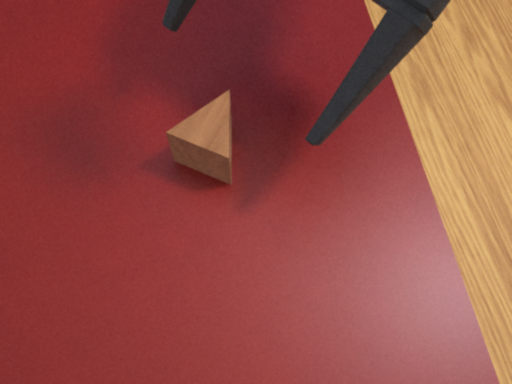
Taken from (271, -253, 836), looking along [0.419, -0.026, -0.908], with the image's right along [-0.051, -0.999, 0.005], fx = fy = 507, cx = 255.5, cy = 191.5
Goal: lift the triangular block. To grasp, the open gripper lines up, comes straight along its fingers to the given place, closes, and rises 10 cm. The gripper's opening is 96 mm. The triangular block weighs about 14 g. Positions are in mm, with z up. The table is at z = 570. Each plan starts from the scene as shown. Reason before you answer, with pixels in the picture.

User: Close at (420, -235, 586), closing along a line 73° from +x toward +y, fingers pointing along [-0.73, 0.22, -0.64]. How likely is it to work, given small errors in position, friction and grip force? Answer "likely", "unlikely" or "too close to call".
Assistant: Open fingertips: (127, 123) and (289, 158)
Their height above the table: 16 mm
Way in: clear.
The fingers overlap it by 30 mm from their tips.
Width at the pads: 26 mm
Once gripped, the pads press on it about 25° from head-on.
Weight: about 14 g
Center of mass: (210, 141)
The pads can hold that.
Answer: likely

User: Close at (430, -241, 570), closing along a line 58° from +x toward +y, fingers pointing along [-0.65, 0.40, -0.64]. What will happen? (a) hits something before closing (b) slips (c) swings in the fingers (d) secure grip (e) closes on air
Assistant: Open fingertips: (154, 106) and (290, 172)
Their height above the table: 0 mm
Way in: a finger hits the table at (296, 166).
Answer: a
